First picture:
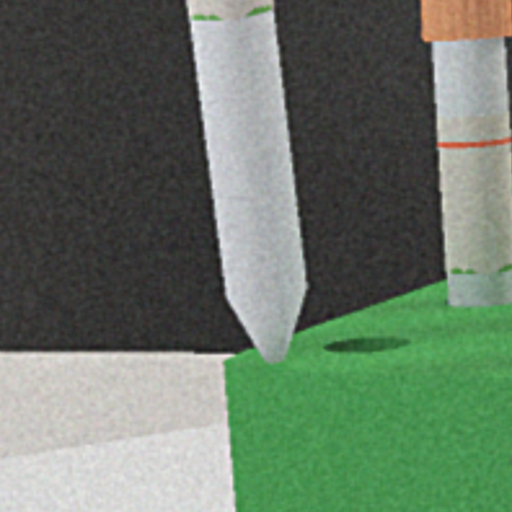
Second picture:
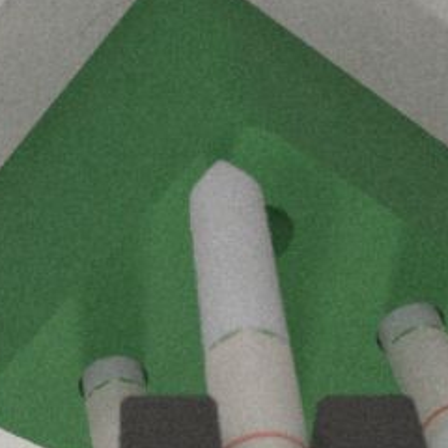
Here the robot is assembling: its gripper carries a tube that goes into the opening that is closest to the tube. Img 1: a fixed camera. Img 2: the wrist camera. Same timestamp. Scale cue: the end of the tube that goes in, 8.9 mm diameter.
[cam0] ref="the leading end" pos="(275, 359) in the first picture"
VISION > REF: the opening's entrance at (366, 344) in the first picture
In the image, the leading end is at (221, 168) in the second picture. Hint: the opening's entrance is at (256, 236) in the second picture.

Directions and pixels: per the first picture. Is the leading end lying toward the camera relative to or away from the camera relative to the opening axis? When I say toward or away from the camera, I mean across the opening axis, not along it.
toward
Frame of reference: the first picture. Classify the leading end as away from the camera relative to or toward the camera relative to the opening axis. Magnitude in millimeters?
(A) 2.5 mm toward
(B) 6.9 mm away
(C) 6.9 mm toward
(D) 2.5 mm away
C
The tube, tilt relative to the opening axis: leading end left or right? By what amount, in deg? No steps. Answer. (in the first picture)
2.5 deg right
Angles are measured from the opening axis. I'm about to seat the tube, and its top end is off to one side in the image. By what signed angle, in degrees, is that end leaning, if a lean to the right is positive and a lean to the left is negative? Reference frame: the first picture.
-2.5°
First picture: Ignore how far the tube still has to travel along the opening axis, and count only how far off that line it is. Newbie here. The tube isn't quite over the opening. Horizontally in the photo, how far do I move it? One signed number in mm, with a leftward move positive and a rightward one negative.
-10.5 mm
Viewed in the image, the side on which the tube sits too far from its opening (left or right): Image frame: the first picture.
Left
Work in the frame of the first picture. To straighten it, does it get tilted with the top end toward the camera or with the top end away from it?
Top away
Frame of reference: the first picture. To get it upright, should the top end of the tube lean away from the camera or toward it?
away
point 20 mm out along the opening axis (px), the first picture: (354, 172)
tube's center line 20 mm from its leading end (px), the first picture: (253, 187)
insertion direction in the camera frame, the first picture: [0.08, 0.98, 0.17]
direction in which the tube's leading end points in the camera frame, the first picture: [0.12, 0.95, 0.30]
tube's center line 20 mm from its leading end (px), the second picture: (233, 257)
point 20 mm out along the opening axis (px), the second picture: (291, 334)
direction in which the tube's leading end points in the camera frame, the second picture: [0.00, -0.65, 0.76]
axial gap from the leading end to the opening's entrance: 0.3 mm
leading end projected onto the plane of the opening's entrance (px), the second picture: (220, 167)
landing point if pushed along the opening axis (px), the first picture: (275, 362)
